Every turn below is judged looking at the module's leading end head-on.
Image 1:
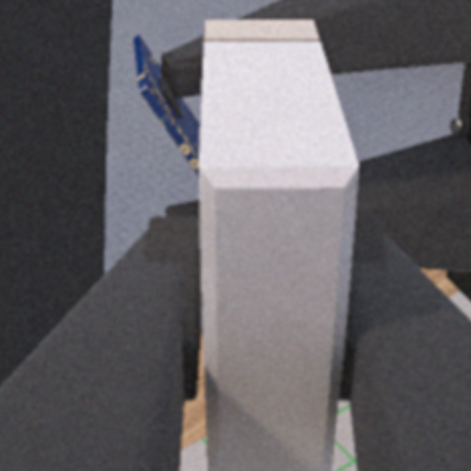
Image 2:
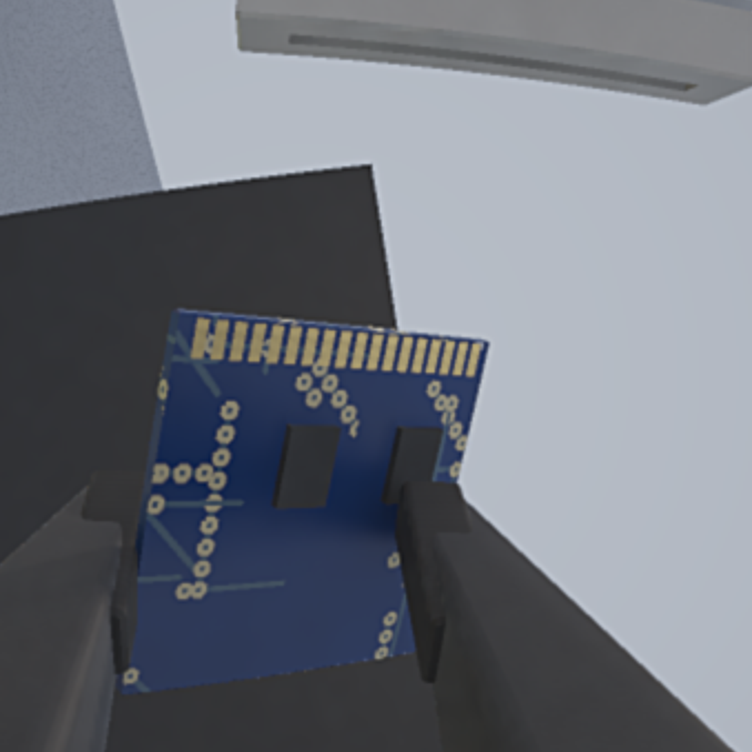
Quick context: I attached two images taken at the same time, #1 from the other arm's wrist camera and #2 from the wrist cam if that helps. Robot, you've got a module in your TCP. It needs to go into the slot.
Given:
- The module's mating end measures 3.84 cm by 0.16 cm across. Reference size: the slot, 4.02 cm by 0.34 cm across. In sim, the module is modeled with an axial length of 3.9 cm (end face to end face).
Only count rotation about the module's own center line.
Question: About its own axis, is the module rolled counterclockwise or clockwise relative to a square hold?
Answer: Counterclockwise
